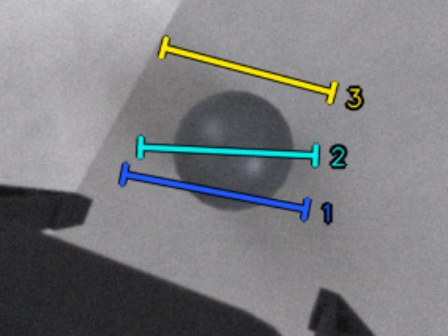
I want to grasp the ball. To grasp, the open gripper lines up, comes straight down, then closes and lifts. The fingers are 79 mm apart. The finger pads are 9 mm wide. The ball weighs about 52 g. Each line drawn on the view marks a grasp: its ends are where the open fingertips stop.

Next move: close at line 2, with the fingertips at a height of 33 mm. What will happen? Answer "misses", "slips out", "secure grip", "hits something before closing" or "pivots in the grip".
secure grip
